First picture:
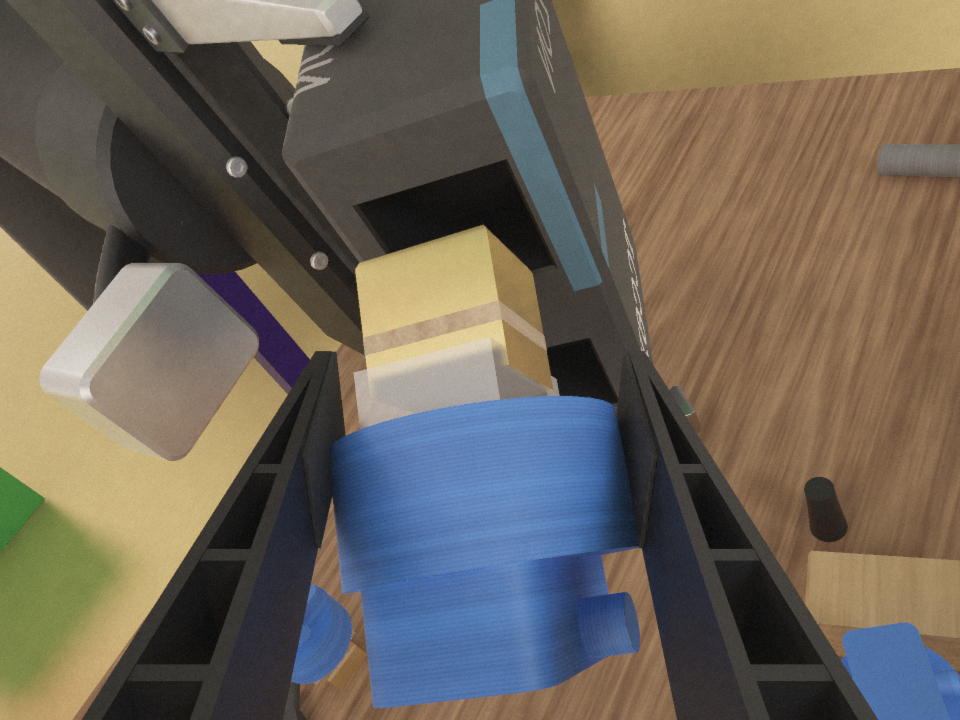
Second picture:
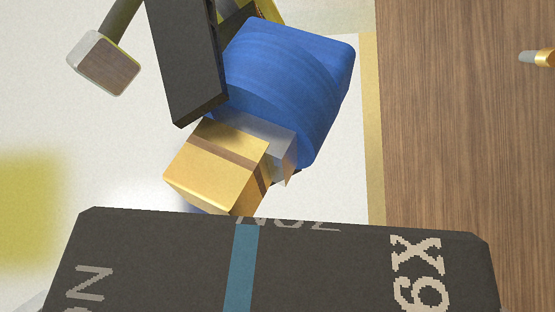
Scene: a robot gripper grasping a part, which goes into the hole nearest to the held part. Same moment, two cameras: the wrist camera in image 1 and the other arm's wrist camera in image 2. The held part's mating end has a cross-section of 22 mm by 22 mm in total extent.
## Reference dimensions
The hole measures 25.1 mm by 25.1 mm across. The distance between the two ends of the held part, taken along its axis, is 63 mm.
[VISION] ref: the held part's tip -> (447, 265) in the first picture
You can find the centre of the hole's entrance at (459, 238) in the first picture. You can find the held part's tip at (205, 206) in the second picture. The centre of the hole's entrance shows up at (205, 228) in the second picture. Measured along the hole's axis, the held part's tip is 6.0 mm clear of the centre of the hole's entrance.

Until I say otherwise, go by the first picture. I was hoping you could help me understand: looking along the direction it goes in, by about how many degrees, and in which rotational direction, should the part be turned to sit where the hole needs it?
2° clockwise

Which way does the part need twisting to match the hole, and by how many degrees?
Clockwise, 2°

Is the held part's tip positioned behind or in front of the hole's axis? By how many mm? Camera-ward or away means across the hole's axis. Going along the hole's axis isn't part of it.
0.1 mm behind

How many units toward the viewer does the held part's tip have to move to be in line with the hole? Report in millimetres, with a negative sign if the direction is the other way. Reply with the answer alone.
+0.1

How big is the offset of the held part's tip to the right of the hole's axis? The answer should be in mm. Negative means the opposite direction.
-1.9

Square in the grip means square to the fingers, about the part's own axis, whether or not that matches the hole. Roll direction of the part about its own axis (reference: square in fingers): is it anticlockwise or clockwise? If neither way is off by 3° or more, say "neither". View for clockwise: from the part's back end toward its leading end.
Anticlockwise

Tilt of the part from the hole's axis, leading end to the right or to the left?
Left

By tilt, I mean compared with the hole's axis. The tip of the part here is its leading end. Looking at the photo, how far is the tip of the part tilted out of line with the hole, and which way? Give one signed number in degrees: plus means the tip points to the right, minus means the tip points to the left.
-9°

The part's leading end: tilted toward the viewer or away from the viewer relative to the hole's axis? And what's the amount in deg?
20° toward

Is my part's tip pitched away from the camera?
No.

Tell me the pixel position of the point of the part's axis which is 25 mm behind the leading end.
(469, 414)

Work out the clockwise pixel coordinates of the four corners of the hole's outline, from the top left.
(357, 207), (504, 163), (553, 267), (422, 301)

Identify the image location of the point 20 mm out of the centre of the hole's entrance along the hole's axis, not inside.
(457, 333)

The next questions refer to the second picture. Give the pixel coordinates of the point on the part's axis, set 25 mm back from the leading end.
(247, 139)

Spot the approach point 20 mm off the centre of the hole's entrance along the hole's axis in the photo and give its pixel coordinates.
(218, 165)

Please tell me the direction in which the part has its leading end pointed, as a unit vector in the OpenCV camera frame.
[-0.46, 0.81, -0.36]

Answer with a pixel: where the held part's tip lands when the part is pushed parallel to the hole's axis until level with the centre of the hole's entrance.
(201, 227)

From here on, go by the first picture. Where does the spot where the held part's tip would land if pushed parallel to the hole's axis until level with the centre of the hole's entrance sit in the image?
(448, 238)

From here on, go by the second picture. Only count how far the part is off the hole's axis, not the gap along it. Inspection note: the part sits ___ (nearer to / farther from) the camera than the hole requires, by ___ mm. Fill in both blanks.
Nearer to, 1.4 mm

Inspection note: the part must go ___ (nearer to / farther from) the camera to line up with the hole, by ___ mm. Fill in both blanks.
Farther from, 1.4 mm
